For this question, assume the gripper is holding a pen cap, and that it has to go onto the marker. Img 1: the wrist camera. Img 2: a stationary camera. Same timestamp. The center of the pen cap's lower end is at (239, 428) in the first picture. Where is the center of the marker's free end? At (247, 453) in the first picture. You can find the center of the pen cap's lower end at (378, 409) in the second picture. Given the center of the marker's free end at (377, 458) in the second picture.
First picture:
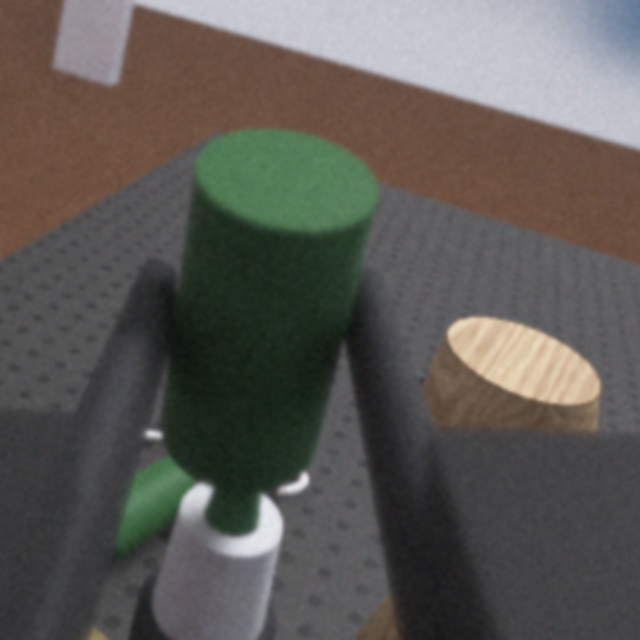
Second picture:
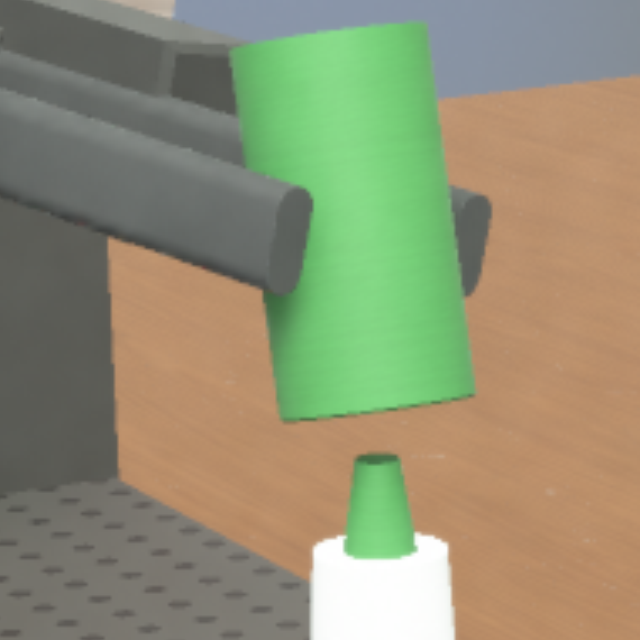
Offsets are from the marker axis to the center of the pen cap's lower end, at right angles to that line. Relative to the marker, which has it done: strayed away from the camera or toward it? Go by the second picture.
away
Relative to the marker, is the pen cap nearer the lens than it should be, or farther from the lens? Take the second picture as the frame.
Farther
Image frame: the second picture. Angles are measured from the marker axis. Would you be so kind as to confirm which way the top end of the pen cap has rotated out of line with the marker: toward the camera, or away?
Away
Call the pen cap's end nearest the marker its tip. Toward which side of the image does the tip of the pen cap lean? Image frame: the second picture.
Right
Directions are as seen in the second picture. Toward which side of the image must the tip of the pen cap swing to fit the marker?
Left
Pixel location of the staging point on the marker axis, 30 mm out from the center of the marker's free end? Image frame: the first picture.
(309, 212)
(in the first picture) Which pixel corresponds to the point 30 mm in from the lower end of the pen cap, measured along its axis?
(282, 205)
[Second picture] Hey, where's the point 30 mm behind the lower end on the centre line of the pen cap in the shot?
(333, 75)
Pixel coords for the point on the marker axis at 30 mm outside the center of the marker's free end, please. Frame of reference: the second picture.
(366, 126)
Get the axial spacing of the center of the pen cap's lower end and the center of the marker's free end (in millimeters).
4.0 mm
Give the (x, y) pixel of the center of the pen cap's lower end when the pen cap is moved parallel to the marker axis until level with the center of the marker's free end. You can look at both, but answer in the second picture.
(379, 451)
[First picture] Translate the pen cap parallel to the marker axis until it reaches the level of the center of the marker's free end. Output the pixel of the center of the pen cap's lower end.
(231, 458)
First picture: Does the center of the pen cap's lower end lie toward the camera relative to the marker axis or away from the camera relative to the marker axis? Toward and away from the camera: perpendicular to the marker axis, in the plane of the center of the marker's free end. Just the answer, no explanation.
Toward
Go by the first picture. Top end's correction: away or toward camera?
away
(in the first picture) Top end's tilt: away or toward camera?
toward
